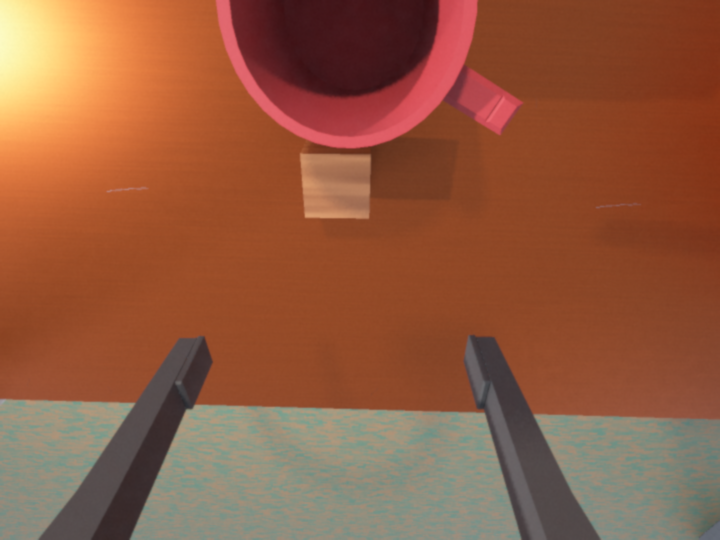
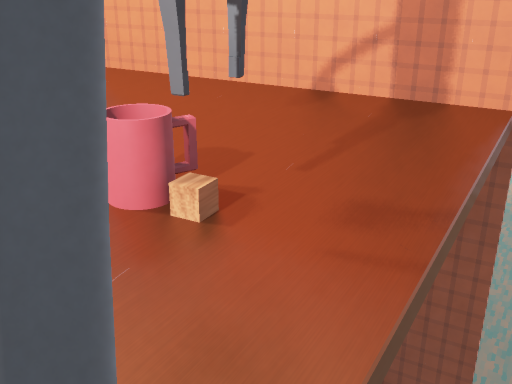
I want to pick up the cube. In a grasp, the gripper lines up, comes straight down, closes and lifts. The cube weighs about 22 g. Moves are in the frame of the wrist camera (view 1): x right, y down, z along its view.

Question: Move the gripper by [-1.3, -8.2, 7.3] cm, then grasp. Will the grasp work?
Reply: Yes
